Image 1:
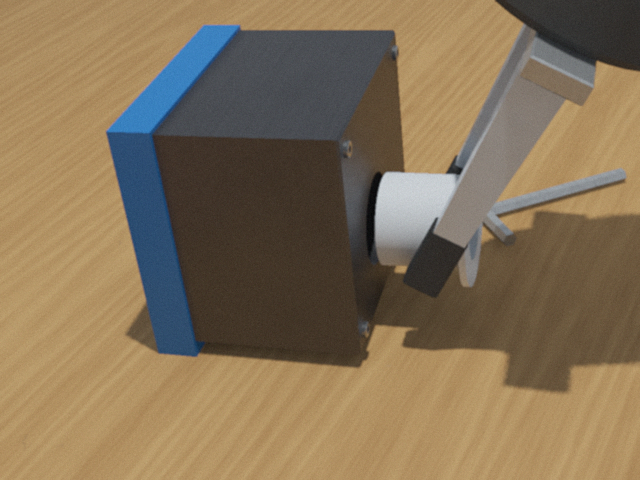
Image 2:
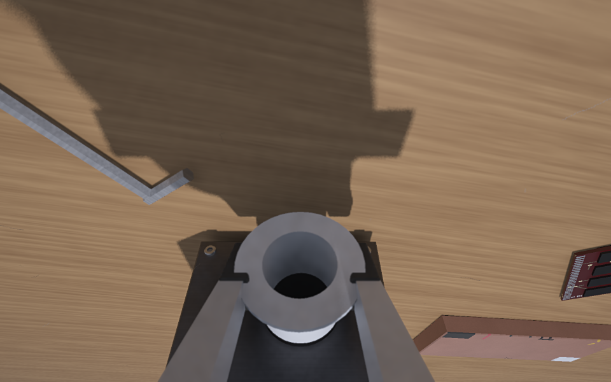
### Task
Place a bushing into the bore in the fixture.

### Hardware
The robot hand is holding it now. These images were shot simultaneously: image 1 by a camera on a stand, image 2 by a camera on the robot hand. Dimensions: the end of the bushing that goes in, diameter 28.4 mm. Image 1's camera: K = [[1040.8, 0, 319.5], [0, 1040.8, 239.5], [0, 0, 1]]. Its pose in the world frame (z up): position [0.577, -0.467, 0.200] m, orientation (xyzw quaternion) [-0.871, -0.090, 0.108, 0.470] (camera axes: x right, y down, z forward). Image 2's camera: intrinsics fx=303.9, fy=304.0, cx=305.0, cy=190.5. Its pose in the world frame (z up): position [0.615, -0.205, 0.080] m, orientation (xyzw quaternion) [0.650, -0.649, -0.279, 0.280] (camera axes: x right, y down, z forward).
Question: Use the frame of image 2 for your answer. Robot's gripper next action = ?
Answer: It's lined up and straight, so guide it straight in.
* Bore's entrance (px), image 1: x=376, y=218
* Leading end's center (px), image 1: x=385, y=218
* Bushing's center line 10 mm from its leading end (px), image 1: x=418, y=220
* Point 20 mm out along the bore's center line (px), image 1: x=441, y=221
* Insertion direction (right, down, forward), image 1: [-0.96, -0.05, 0.27]
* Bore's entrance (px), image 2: x=300, y=304
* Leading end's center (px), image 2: x=300, y=301
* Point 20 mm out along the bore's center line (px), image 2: x=300, y=278
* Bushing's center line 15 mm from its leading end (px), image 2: x=300, y=281
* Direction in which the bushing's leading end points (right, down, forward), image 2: [0.00, 0.69, 0.73]
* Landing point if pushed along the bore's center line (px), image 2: x=300, y=304
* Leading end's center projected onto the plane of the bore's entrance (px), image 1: x=376, y=218
